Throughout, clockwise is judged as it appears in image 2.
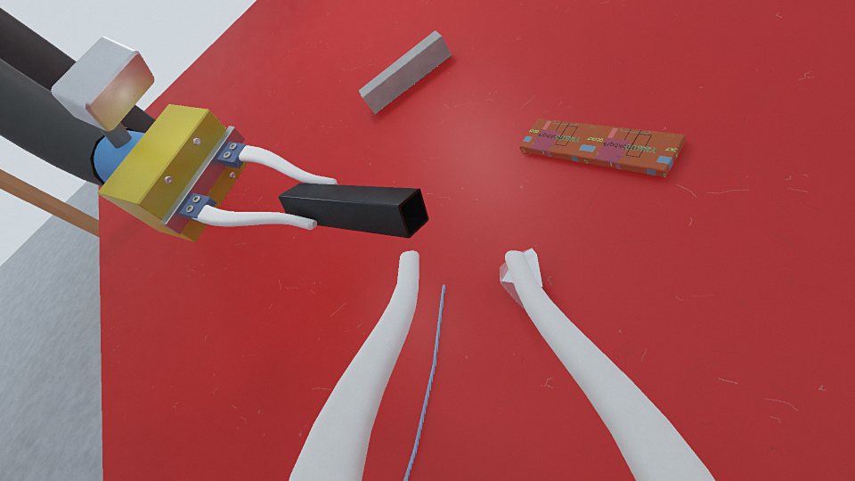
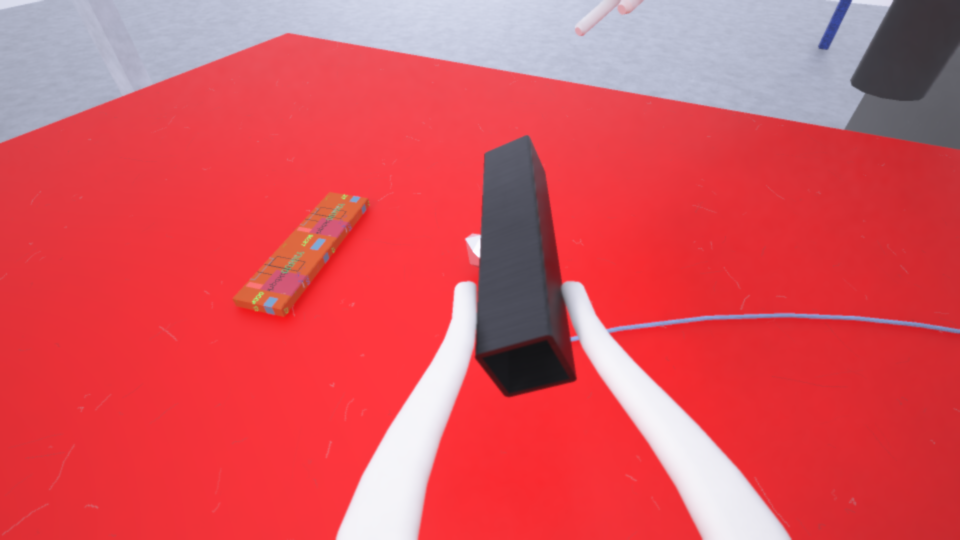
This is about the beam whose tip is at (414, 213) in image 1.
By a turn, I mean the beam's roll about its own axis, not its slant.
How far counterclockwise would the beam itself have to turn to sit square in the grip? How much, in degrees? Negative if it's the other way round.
-26.1
